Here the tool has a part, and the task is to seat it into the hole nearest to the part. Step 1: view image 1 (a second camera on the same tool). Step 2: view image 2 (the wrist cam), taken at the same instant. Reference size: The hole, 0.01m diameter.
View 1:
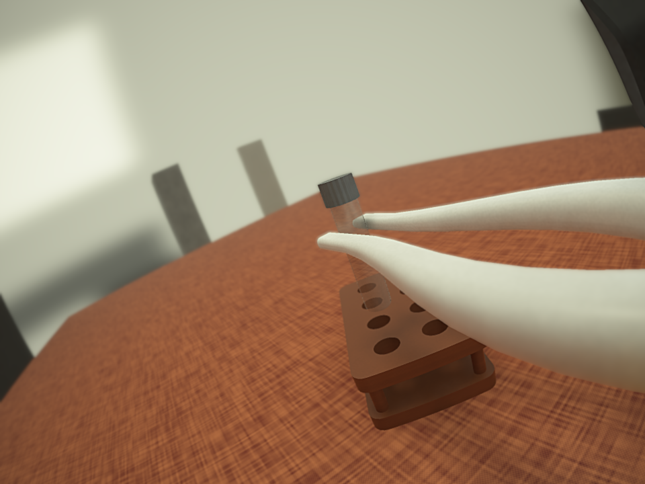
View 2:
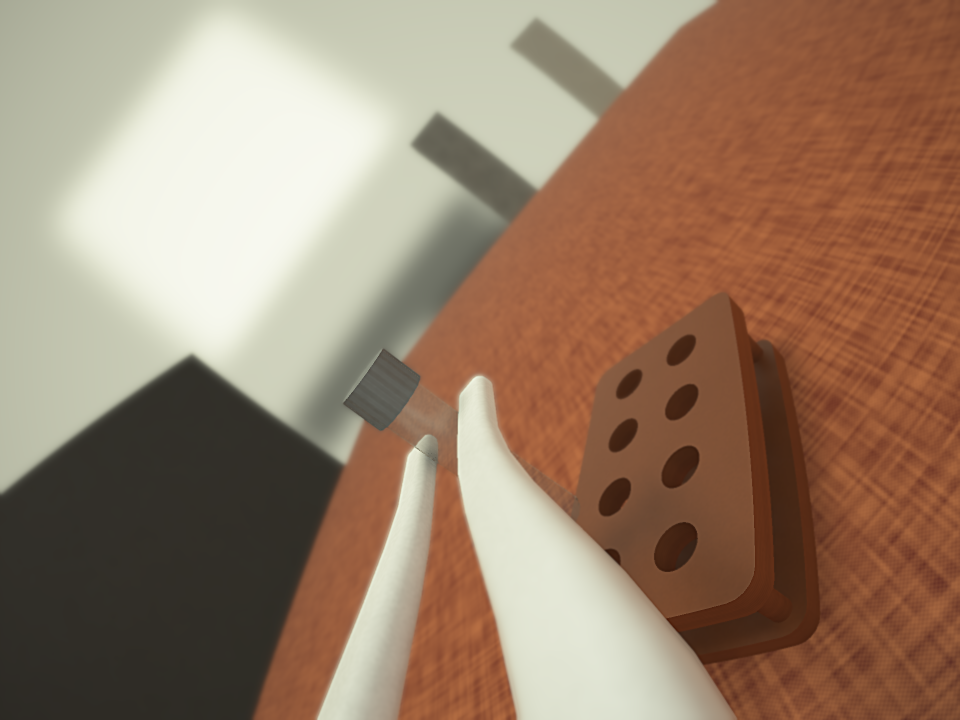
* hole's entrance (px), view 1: [386, 345]
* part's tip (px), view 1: [379, 305]
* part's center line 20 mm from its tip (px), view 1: [361, 254]
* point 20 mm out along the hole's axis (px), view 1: [369, 298]
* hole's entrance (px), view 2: [602, 570]
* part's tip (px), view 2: [564, 518]
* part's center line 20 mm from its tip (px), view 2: [484, 463]
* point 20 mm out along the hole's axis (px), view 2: [529, 526]
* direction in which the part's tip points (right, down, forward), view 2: [0.77, 0.60, 0.23]
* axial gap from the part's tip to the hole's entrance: 14.2 mm
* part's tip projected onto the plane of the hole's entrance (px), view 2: [613, 549]
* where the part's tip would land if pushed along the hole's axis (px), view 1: [390, 337]
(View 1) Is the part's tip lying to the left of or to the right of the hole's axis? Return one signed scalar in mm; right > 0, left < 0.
2.3
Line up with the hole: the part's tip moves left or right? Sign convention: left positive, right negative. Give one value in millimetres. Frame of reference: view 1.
2.3
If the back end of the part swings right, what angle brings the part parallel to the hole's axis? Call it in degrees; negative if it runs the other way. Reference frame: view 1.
-1
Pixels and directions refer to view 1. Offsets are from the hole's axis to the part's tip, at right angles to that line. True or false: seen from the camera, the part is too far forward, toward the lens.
False
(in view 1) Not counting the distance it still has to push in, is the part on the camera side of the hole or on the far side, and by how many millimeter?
On the far side, 4.4 mm.
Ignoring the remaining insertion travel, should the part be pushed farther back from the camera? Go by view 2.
No.
